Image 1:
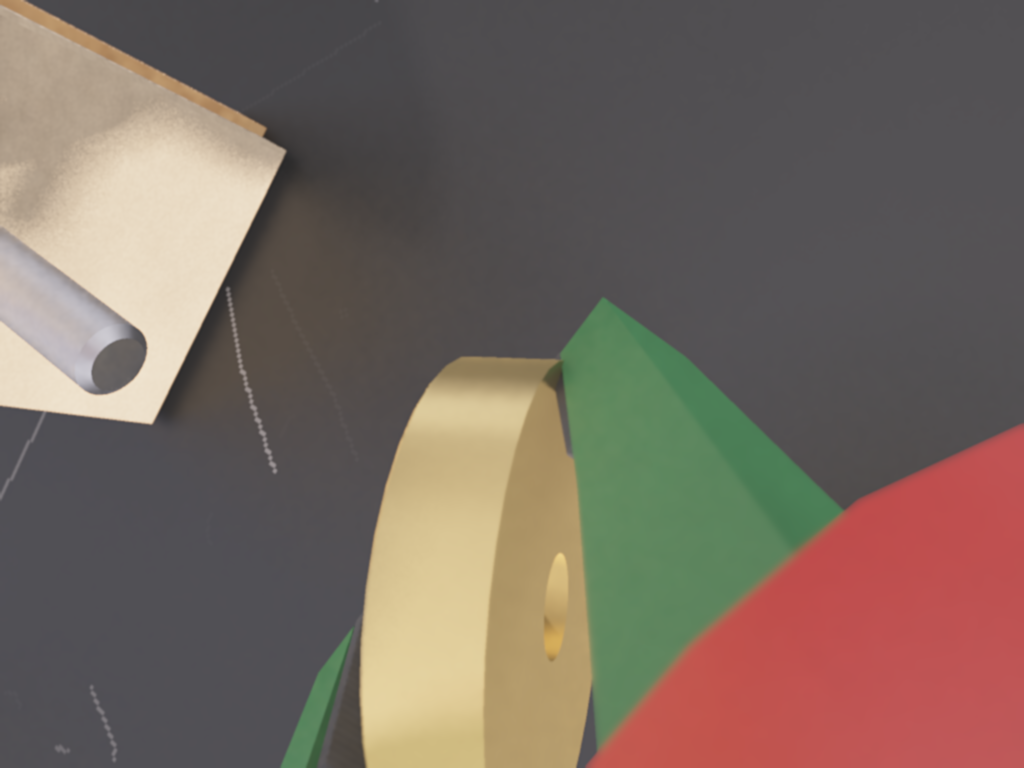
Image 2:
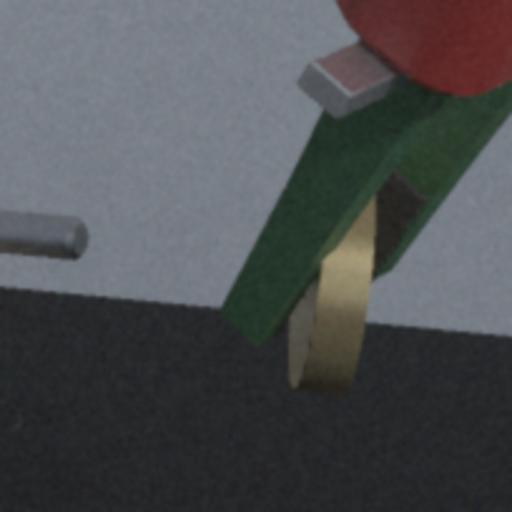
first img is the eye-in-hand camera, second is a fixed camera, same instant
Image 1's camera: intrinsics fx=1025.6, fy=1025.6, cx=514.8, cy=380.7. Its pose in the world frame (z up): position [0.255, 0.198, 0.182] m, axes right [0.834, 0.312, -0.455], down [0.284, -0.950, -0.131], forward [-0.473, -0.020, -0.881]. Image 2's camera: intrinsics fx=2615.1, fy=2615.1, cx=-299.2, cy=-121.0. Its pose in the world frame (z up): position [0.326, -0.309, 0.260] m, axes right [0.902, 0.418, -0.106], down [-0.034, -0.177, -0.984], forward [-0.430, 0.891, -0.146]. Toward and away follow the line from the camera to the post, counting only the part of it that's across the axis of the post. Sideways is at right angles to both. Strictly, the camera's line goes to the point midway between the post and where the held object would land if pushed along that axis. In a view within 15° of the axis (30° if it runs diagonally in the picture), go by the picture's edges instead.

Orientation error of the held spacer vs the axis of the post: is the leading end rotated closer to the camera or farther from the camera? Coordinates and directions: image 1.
Closer
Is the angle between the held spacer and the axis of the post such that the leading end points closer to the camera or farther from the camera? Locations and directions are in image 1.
Closer
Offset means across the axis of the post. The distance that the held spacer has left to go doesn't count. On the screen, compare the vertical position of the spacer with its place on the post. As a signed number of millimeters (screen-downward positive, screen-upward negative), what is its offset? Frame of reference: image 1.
-2 mm
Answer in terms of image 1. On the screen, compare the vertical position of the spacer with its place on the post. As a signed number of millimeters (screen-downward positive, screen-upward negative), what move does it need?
+2 mm
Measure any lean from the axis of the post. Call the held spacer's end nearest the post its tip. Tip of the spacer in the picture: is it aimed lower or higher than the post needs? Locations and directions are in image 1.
lower
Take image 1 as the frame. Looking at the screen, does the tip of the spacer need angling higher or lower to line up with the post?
Higher
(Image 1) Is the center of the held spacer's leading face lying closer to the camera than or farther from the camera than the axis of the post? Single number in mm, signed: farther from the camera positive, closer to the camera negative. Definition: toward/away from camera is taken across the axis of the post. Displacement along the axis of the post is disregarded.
3
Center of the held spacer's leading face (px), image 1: (457, 597)
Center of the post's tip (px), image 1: (118, 364)
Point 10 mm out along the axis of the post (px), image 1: (173, 408)
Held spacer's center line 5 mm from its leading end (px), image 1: (510, 602)
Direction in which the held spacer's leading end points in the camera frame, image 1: [-0.96, -0.04, 0.26]
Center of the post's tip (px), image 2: (81, 239)
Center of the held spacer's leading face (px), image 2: (306, 274)
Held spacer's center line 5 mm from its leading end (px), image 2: (332, 278)
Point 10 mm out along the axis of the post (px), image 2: (125, 243)
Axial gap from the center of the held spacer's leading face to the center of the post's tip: 48 mm
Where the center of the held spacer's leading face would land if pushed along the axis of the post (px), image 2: (85, 253)
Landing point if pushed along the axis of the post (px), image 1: (147, 359)
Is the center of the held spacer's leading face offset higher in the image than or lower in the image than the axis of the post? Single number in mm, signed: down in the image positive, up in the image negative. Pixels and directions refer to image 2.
3
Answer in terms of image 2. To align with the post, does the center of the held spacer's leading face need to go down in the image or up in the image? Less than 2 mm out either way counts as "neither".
Up
